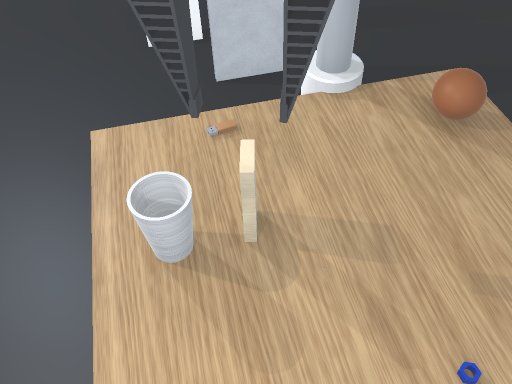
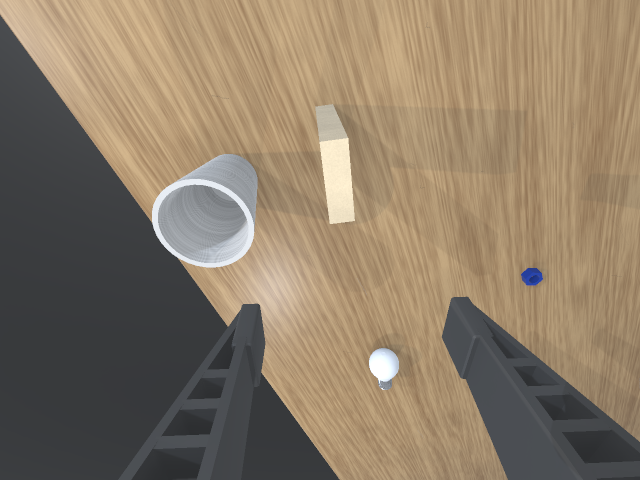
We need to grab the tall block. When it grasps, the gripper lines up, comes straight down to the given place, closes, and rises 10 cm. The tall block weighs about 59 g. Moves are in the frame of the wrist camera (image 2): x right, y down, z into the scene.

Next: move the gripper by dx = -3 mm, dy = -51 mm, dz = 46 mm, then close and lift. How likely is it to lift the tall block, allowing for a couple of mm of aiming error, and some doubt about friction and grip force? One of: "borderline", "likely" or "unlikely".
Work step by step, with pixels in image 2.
Open fingertips: (272, 194) and (403, 191)
Their height above the table: 116 mm
Way in: clear.
Between the pads: nothing. They close 6 mm short of it.
Answer: unlikely

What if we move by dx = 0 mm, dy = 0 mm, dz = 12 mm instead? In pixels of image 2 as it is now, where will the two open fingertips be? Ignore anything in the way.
(268, 316) and (433, 310)

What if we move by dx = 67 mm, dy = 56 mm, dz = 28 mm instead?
(428, 436) and (572, 430)
